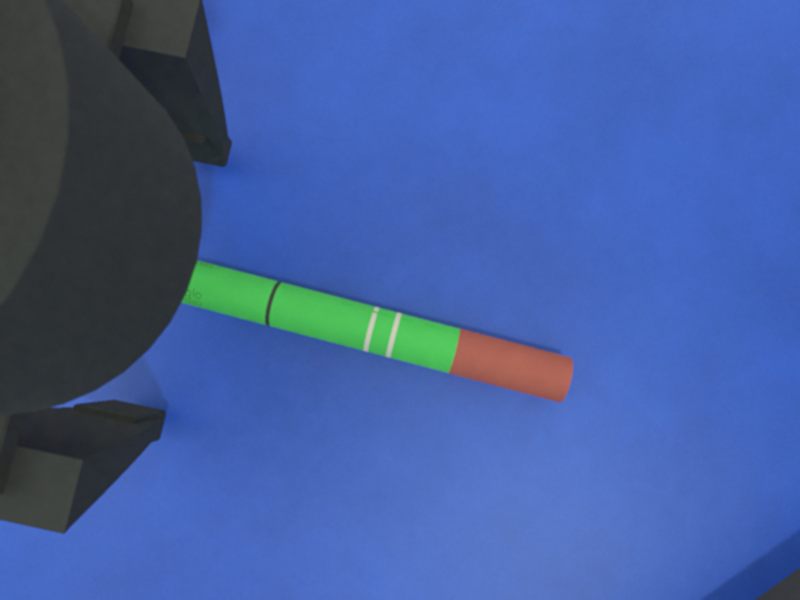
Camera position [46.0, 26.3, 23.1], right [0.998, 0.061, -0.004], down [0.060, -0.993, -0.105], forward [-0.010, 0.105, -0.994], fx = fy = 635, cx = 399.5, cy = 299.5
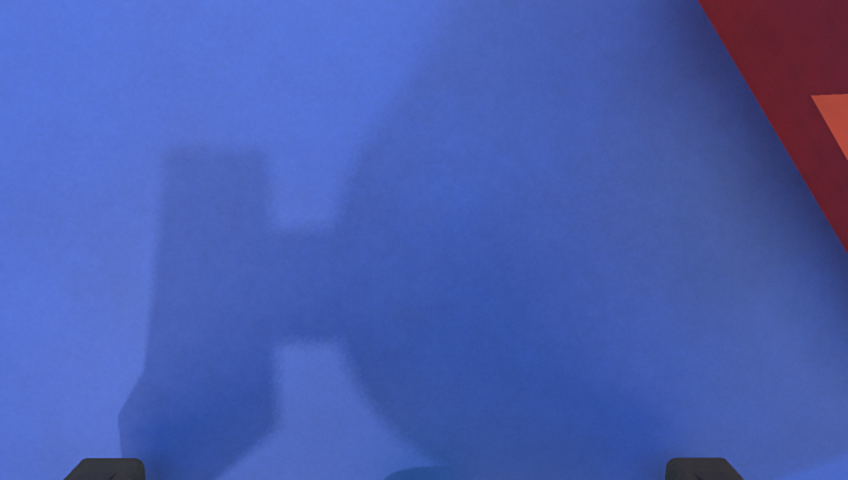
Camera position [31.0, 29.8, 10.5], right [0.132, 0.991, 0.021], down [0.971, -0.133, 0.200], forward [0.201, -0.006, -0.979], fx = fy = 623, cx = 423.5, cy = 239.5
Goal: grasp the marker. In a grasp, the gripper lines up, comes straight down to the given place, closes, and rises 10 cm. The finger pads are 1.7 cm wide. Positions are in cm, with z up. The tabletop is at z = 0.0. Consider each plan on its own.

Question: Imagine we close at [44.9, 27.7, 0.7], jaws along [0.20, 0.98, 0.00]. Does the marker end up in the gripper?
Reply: Yes

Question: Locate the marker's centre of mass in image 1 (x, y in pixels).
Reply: [372, 329]

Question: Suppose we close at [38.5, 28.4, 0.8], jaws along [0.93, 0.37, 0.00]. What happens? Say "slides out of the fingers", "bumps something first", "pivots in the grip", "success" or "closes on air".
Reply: slides out of the fingers

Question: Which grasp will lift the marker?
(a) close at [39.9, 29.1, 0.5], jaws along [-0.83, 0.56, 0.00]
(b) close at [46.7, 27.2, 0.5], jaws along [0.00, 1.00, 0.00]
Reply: (b)

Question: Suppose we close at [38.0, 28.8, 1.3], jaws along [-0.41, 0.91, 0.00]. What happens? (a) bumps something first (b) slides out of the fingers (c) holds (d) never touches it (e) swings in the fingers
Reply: b

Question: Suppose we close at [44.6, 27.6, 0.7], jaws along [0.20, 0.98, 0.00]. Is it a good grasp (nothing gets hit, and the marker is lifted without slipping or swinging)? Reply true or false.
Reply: true

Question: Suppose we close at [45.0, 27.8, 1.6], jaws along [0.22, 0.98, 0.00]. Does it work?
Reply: No

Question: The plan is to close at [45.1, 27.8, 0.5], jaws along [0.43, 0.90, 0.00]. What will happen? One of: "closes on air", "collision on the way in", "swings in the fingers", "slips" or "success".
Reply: success

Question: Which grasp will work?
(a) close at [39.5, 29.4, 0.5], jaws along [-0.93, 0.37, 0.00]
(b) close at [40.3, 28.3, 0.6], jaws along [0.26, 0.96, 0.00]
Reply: (b)

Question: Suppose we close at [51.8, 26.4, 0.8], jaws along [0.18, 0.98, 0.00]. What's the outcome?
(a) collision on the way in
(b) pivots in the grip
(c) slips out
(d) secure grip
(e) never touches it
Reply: d
